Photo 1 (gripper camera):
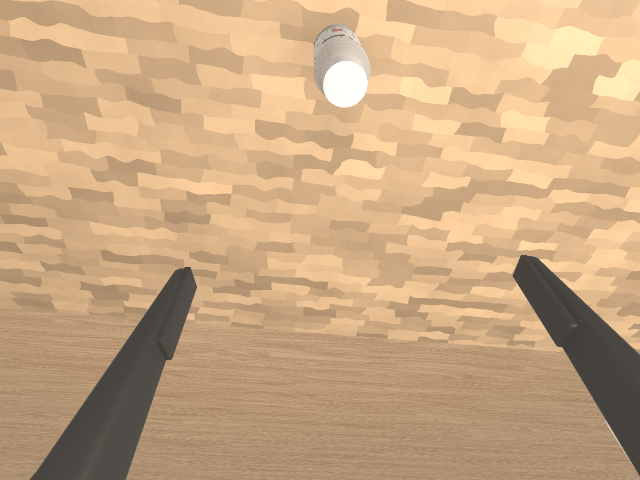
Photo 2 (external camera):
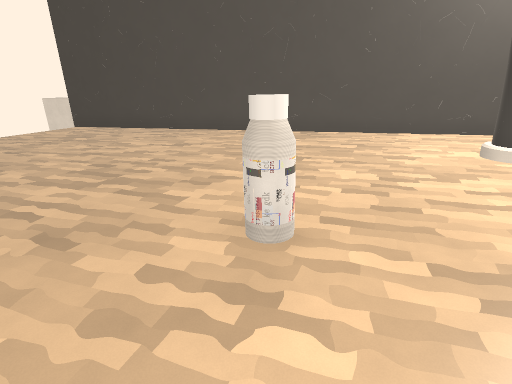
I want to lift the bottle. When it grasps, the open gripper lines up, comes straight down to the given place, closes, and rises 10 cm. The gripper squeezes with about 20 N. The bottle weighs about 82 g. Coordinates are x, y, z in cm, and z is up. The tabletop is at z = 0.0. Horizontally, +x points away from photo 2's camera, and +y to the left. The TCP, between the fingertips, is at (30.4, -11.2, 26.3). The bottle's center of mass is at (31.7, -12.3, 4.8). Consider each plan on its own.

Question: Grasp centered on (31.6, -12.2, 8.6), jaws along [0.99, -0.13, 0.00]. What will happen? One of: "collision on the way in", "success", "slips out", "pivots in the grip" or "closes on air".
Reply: success

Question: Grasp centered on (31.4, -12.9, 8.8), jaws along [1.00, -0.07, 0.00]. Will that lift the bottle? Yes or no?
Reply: Yes

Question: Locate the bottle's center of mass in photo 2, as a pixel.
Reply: (269, 175)

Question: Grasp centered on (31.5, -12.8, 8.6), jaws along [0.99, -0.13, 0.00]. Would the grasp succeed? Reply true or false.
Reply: true

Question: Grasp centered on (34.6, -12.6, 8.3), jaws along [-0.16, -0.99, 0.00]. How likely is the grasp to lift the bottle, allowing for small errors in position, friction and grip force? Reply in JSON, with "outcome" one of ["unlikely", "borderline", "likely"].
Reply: {"outcome": "unlikely"}

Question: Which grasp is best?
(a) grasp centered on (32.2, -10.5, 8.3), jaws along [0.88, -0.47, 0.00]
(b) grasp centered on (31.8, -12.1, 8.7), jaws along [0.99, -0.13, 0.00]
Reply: (b)
